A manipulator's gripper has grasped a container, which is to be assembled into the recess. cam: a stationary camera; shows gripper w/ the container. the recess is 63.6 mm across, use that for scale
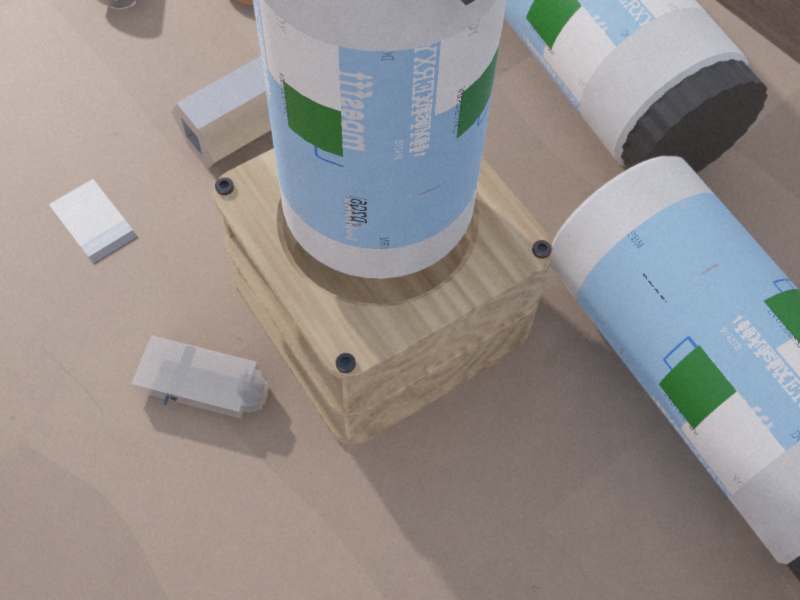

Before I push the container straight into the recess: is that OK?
Yes. It's lined up and straight, so push it straight in.
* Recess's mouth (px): (378, 216)
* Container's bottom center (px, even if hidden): (378, 197)
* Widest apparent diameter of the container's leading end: 179 px
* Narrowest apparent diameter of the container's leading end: 150 px
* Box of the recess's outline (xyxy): [283, 139, 472, 300]
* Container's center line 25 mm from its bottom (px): (378, 152)
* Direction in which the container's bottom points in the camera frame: [-0.02, 0.46, 0.89]
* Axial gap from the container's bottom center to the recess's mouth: 12.0 mm
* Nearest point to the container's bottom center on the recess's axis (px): (378, 196)
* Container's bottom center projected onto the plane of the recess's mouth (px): (378, 217)
